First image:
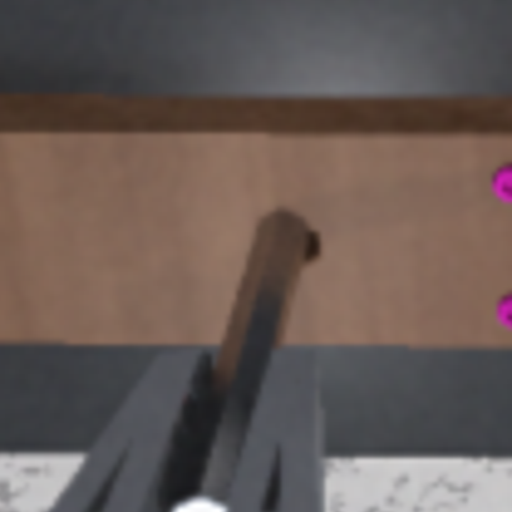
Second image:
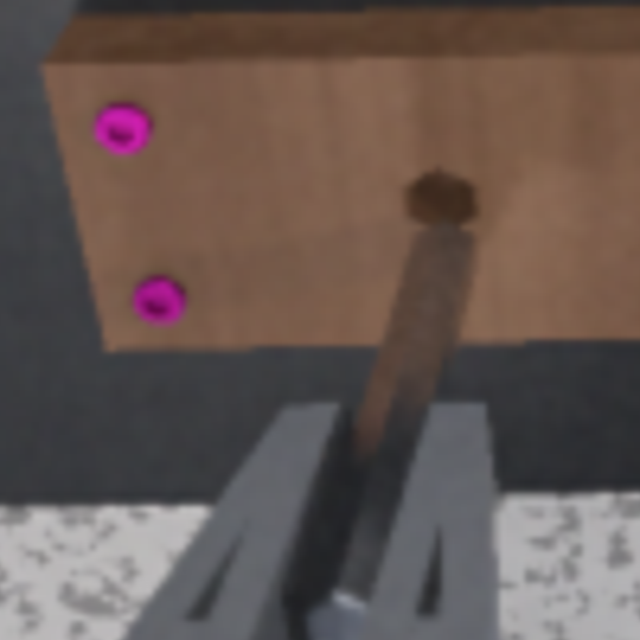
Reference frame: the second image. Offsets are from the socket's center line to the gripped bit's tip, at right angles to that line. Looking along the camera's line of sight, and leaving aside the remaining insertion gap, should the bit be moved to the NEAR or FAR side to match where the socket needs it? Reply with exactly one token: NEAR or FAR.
NEAR

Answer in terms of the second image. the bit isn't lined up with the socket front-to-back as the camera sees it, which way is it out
back, away from the camera

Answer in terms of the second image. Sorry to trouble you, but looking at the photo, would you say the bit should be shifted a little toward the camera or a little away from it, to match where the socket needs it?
toward

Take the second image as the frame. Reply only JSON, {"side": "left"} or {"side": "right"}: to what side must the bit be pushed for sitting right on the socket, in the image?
{"side": "left"}
